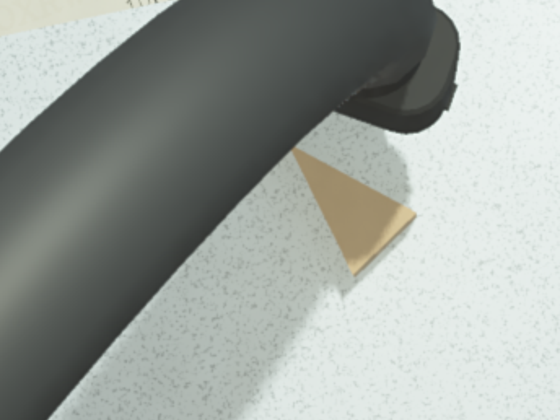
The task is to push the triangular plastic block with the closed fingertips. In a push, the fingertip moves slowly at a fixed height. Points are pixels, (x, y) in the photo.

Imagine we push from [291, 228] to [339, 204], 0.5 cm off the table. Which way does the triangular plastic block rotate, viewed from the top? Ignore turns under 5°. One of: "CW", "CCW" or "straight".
CW
